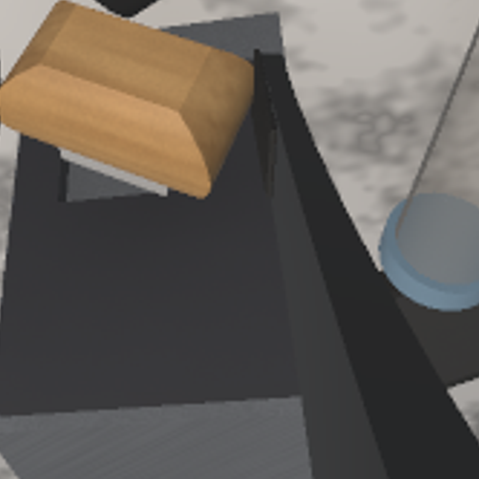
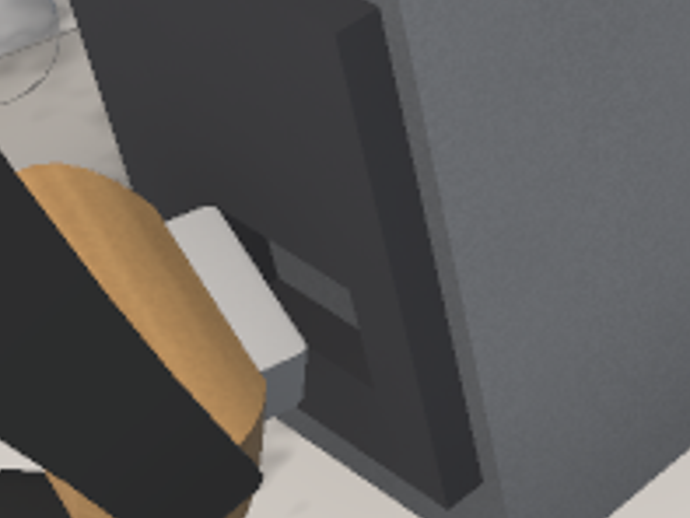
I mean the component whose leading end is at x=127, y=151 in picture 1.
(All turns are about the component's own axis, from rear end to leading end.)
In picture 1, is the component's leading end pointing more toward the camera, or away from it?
away

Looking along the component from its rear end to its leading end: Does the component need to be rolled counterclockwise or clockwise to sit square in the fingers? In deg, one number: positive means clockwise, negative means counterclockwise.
-23.6

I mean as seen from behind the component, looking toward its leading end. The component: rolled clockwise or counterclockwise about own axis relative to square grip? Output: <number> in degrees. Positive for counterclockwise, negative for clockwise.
-23.6

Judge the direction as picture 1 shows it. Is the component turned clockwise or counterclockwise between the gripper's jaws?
clockwise
